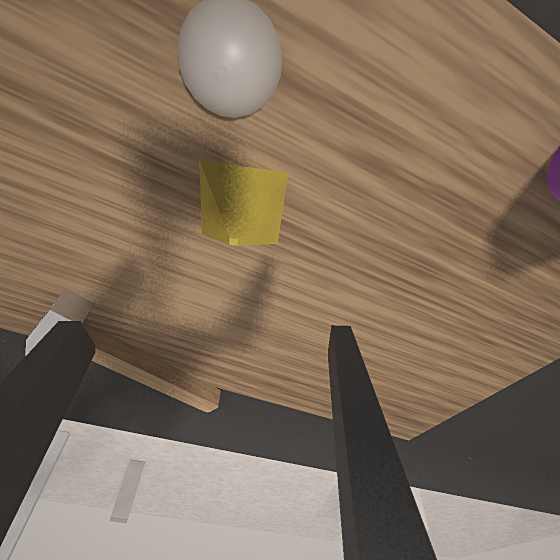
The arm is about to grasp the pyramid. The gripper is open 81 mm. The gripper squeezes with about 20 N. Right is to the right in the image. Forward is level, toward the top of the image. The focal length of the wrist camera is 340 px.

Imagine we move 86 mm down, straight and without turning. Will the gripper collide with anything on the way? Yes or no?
No
